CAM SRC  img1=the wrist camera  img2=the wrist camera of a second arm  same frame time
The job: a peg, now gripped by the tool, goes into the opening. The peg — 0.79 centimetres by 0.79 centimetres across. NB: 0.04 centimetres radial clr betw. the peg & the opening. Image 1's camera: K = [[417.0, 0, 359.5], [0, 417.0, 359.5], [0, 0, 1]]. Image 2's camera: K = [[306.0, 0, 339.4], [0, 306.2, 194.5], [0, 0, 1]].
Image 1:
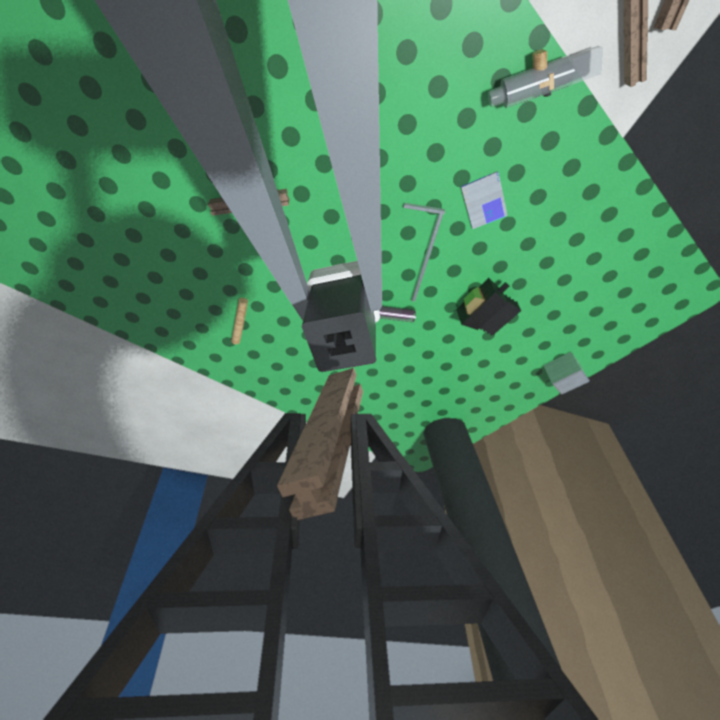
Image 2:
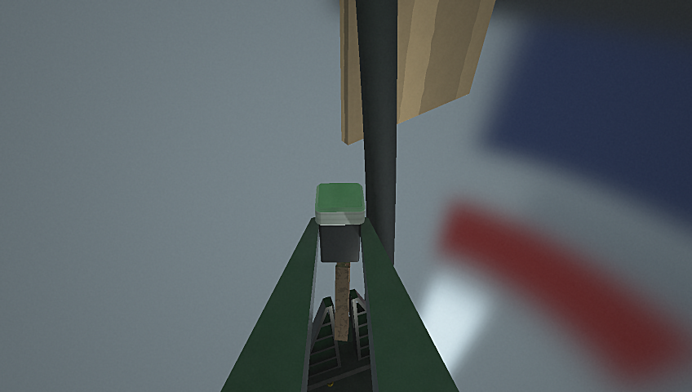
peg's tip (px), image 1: [345, 383]
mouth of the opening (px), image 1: [339, 344]
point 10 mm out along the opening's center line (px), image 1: [337, 363]
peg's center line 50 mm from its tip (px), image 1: [308, 492]
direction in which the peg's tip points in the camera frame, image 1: [0.11, -0.35, 0.93]
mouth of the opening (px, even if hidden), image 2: [339, 248]
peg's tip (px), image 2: [343, 263]
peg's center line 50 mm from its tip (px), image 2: [341, 333]
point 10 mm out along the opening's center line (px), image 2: [339, 261]
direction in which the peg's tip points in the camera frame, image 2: [0.01, -0.95, -0.30]
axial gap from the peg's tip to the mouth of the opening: 16.0 mm
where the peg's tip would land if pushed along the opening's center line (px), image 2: [343, 244]
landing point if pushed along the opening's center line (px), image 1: [348, 350]
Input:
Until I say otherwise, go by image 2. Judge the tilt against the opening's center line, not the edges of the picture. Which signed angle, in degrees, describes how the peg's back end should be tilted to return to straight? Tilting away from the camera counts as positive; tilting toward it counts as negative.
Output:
+18°
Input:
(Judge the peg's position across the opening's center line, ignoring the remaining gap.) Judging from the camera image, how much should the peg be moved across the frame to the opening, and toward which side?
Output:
1.9 mm toward the left
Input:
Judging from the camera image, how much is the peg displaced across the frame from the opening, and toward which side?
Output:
1.9 mm toward the right
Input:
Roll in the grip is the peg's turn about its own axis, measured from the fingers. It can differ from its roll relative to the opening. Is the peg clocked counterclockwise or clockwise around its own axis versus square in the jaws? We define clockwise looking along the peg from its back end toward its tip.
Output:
counterclockwise
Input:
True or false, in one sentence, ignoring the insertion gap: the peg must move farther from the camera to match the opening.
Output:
False, it must not move farther from the camera.
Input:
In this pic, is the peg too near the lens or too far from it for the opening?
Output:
Too far
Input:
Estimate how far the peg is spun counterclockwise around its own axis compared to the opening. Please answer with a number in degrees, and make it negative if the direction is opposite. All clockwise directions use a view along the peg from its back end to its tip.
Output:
9
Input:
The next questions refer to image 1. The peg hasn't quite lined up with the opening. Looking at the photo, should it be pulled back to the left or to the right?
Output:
It should be pulled back to the left.
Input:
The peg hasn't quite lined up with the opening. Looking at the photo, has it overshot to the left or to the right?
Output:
It has overshot to the right.
